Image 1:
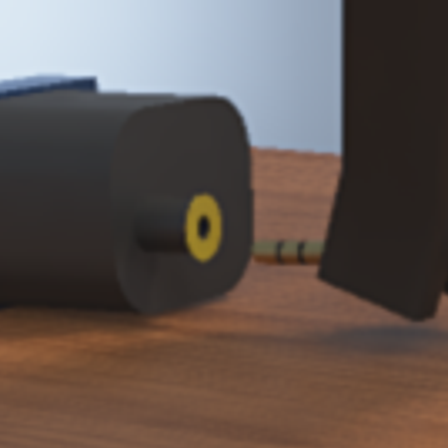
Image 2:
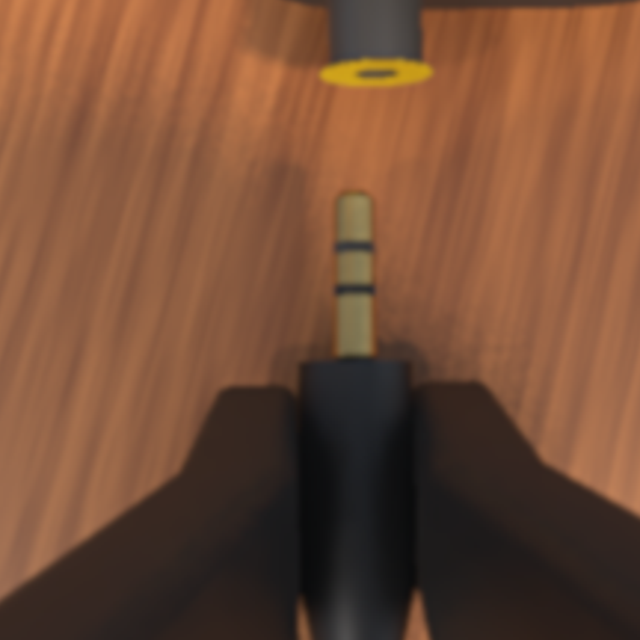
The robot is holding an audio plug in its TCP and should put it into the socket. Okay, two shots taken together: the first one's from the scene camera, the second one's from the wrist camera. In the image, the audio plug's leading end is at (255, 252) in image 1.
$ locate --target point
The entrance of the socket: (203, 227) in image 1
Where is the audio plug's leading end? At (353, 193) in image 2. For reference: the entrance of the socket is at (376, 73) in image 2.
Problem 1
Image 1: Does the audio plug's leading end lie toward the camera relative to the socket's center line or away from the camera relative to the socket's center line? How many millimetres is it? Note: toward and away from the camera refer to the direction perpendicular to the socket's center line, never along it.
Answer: toward, 1.6 mm

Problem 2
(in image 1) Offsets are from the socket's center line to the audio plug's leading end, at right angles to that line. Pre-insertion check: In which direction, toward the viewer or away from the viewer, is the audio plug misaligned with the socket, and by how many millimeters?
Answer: Toward the viewer, 1.6 mm

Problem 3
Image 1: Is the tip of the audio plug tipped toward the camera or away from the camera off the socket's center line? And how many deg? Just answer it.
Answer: away, 1°

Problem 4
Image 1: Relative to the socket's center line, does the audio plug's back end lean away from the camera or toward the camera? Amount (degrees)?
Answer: toward, 1°
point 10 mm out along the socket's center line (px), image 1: (265, 230)
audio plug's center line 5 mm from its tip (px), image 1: (286, 252)
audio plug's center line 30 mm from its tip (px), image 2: (357, 565)
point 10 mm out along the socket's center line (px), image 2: (379, 193)
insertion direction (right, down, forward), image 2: [-0.02, -0.99, 0.16]
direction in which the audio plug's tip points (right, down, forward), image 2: [-0.01, -0.98, 0.19]
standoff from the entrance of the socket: 9.5 mm
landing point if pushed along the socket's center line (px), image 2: (350, 81)
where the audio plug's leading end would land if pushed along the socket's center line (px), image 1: (197, 249)

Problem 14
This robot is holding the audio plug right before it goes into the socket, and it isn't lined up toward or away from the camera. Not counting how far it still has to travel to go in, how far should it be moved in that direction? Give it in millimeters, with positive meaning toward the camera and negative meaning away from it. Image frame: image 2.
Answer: +2.7 mm

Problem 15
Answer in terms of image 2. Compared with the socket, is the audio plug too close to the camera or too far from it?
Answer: Too far
